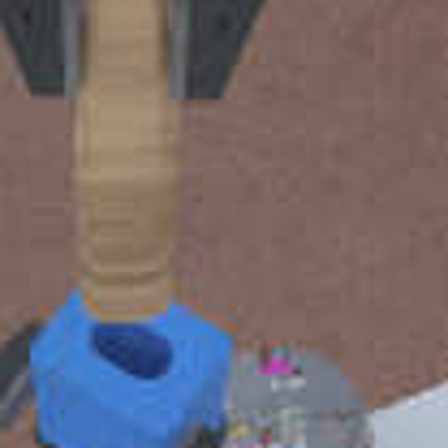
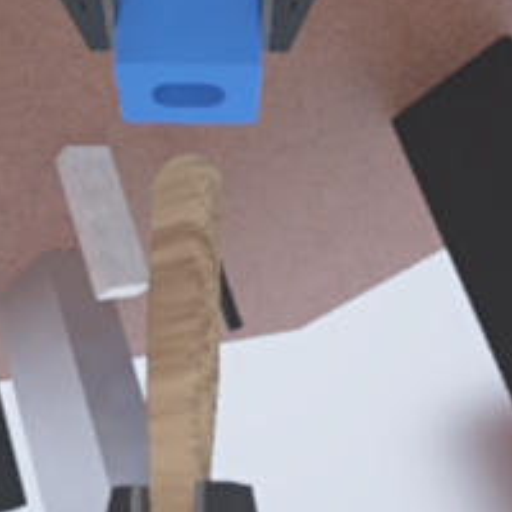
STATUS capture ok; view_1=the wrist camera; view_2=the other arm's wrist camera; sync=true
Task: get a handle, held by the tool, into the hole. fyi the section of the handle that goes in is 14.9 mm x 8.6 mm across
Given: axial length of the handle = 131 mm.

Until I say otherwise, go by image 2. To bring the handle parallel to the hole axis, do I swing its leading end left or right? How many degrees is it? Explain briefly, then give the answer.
Leading end at [186, 161]
50 mm back along its center line: [181, 411]
If it were straight, that would be at [181, 411]
The difference has a component of 0.1 px left
At about 5.58 px/mm, that's 0.1 / 5.58 = 0.0 mm
Its back end leans asin(0.0 / 50) = 0° that way
Answer: 0°
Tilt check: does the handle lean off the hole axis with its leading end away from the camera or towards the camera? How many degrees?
0°
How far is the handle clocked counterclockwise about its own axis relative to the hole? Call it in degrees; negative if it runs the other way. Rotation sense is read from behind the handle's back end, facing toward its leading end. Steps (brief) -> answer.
Across its leading end, its midline runs from [169, 167] to [203, 155]
Matched to the hole, that would run from [164, 161] to [208, 162]
So it's rolled about 37° counterclockwise
Answer: 37
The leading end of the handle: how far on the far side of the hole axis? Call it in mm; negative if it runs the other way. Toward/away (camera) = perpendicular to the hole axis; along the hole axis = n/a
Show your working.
Image 2: leading end at [186, 161], hole at [188, 95]
Image 1: leading end at [126, 309], hole at [131, 346]
Let g be the gap along the axis, d the offset away from image 2's camera, and s the offset to the right in image 2
s ≈ -0.1 mm
In image 2 it looks 13.1 mm out along the axis: 0.85 g + 0.52 d = 13.1
In image 1 it looks -0.9 mm across the axis (right is positive): 0.58 d - 0.81 s = -0.9
Solving: g = 16.4 mm, d = -1.7 mm
Answer: -1.7
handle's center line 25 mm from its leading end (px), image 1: [126, 229]
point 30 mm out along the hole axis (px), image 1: [132, 259]
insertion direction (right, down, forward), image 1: [0.03, 0.41, 0.91]
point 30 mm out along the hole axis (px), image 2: [185, 227]
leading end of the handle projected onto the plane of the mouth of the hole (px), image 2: [187, 91]
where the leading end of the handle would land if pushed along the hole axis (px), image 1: [126, 353]
